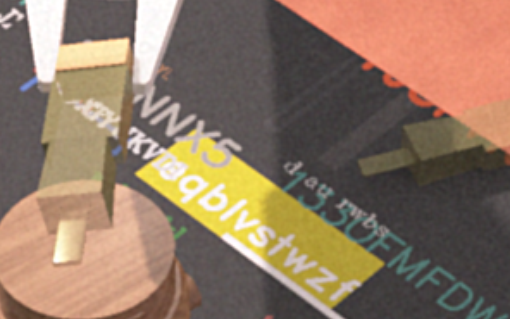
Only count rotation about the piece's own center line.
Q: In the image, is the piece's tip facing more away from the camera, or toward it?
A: Toward
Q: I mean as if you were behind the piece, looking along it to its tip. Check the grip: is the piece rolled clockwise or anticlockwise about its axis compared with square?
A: Clockwise
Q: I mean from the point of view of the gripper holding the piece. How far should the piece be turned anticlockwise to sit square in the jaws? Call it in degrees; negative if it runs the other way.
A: 11
